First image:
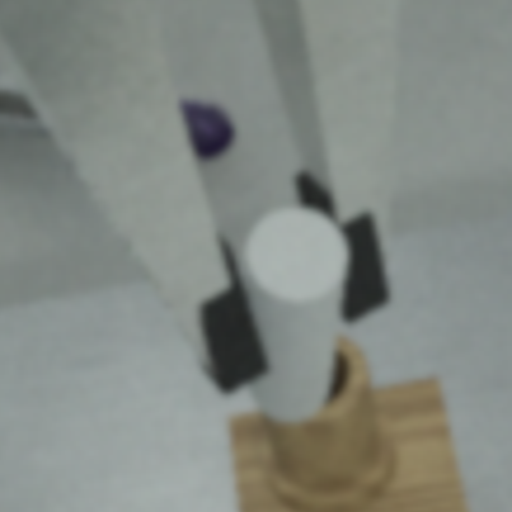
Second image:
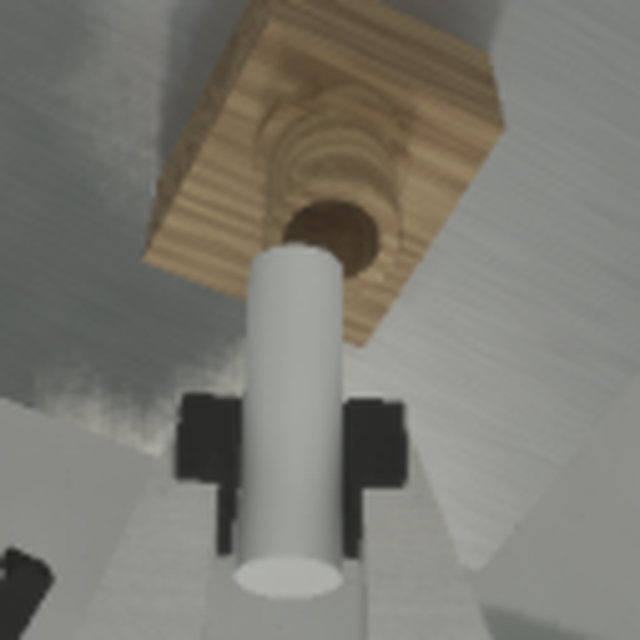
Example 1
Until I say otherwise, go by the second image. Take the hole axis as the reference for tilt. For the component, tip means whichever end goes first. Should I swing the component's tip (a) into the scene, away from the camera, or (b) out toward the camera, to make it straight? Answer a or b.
a
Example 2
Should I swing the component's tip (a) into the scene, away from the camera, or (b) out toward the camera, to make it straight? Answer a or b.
a
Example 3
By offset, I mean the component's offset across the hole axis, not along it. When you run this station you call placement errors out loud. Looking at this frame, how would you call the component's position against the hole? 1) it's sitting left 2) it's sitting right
1
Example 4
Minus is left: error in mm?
-4.6 mm
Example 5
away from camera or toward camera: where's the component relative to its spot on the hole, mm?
away from camera, 2.3 mm
